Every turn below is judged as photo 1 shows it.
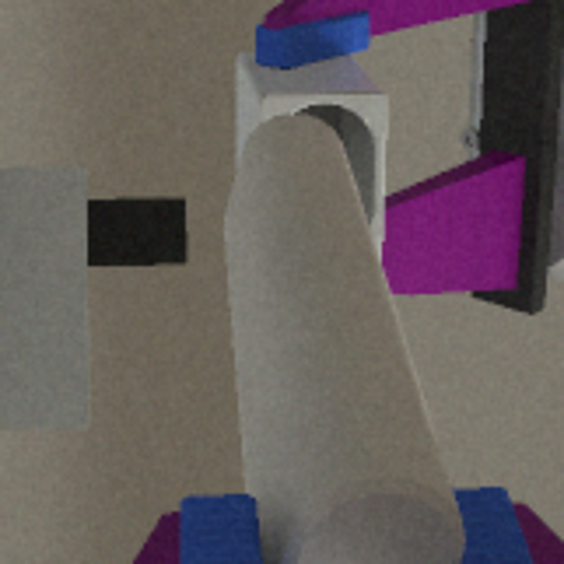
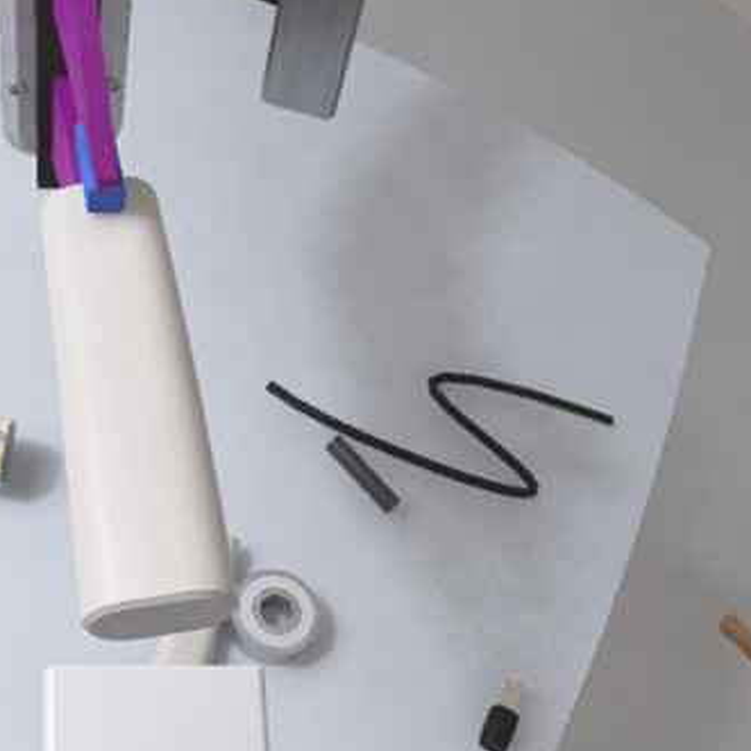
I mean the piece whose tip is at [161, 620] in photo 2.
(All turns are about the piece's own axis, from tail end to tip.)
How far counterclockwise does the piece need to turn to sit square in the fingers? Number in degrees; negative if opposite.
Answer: +14
